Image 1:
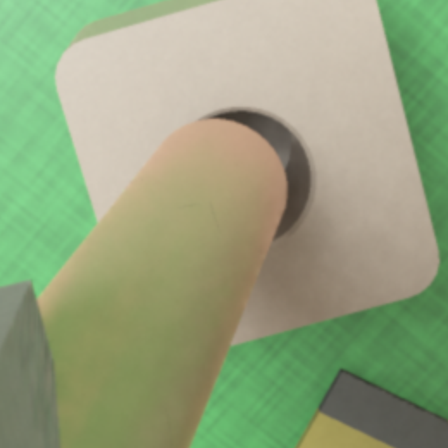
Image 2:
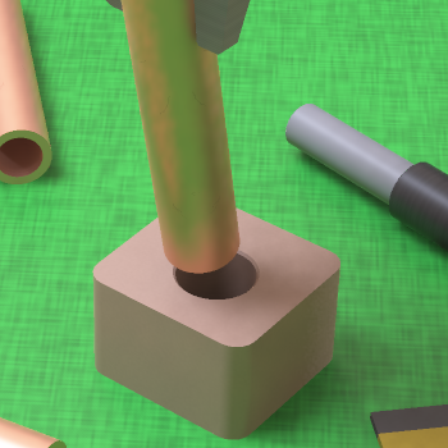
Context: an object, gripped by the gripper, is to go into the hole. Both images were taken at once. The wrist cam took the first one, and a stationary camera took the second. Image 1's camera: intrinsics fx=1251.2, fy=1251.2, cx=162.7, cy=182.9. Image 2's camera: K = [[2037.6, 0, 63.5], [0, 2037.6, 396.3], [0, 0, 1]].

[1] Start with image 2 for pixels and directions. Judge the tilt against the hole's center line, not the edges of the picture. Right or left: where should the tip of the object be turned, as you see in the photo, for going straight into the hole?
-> left
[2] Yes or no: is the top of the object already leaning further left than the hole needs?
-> yes
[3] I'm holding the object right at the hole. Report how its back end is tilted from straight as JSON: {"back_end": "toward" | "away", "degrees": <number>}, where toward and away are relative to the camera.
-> {"back_end": "toward", "degrees": 12}
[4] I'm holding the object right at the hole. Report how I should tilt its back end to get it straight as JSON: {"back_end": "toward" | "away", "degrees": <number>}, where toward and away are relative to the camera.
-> {"back_end": "away", "degrees": 12}
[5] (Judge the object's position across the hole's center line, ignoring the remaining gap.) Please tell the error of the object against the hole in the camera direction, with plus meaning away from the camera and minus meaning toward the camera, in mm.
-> -1.1 mm
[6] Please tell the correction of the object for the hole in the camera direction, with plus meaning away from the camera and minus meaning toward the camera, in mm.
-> +1.1 mm
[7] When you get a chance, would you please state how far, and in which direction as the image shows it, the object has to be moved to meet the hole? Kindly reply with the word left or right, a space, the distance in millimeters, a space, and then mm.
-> right 3.6 mm
